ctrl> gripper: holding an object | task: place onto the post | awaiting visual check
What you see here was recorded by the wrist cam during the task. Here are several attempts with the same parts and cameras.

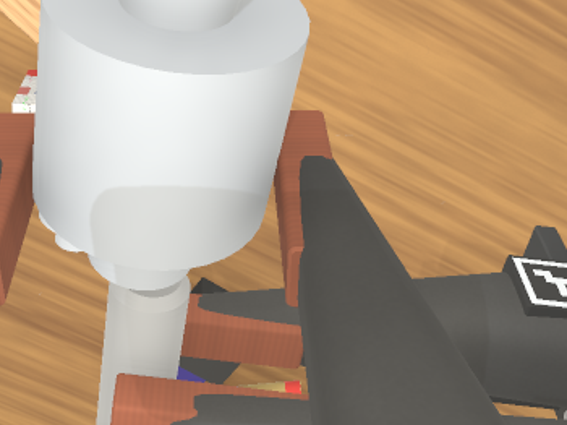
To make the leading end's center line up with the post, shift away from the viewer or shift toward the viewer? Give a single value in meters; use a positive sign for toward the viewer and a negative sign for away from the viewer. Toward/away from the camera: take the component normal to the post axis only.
-0.0012

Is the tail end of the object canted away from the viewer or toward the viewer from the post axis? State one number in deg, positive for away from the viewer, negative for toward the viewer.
-3.2
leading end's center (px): (140, 252)

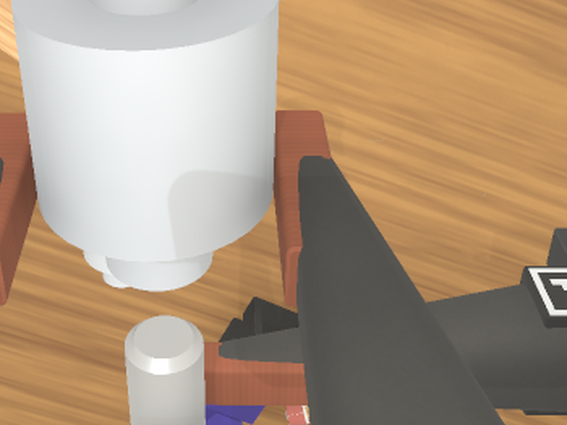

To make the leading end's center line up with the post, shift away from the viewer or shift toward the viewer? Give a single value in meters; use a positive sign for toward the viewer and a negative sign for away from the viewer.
0.0000

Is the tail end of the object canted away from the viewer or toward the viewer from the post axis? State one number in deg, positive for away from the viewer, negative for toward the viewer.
0.0
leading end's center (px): (159, 255)

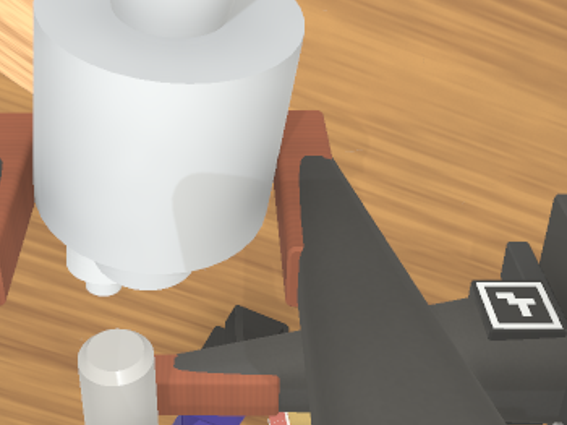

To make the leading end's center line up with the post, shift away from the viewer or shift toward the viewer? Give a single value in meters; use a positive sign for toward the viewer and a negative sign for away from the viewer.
-0.0017

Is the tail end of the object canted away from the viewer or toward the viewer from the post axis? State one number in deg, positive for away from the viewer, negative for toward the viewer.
-6.8
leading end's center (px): (144, 251)

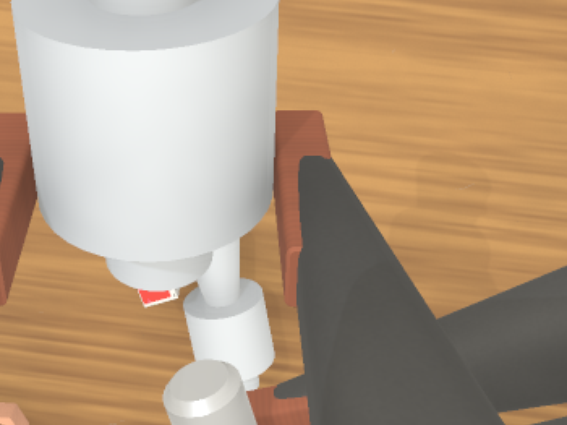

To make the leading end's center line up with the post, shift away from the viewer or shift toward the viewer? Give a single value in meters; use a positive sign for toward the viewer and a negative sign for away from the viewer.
+0.0032

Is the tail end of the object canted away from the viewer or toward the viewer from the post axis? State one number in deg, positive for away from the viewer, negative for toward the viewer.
-12.4
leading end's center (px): (159, 255)

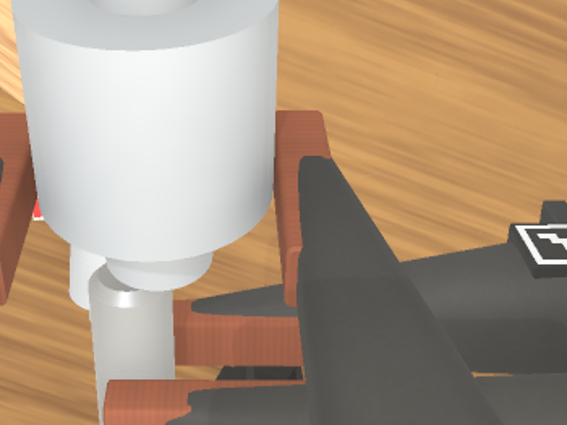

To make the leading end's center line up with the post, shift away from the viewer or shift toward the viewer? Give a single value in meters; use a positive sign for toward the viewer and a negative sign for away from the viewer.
-0.0005

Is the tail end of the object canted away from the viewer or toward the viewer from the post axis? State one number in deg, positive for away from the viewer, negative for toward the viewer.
-6.3
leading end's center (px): (159, 255)

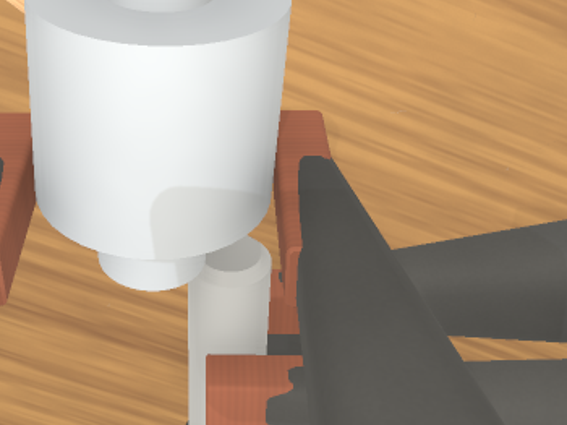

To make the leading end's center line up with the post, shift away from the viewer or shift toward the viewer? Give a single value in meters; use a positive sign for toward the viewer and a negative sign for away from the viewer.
-0.0022

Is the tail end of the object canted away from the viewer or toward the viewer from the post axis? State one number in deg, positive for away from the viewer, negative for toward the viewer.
+0.6
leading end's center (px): (152, 256)

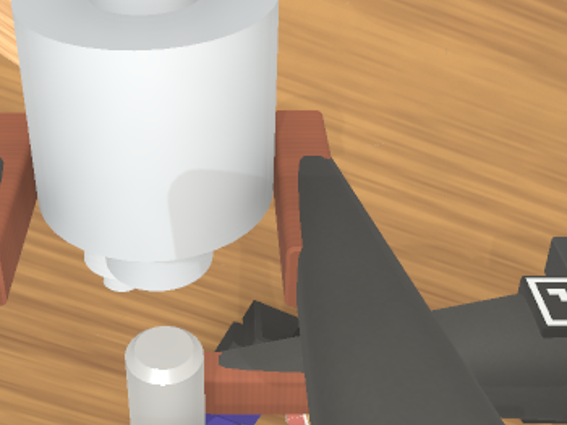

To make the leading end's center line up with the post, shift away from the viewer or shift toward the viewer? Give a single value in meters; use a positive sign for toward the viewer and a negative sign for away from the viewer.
0.0000

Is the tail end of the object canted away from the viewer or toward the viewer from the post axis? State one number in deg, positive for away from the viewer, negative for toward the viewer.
0.0
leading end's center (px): (159, 255)

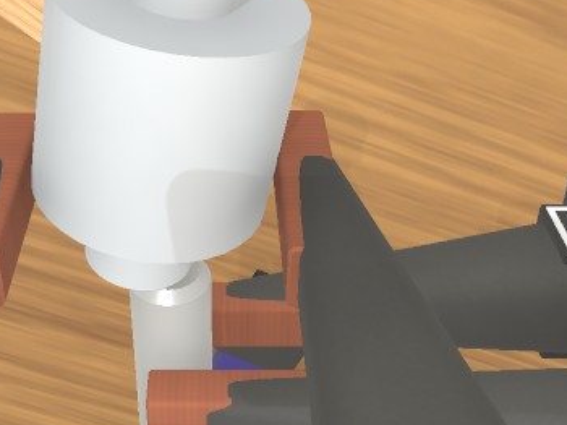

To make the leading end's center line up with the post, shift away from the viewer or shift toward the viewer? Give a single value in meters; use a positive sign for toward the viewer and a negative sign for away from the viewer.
-0.0014

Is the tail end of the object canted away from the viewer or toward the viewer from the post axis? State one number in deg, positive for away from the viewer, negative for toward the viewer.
-0.8
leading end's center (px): (138, 254)
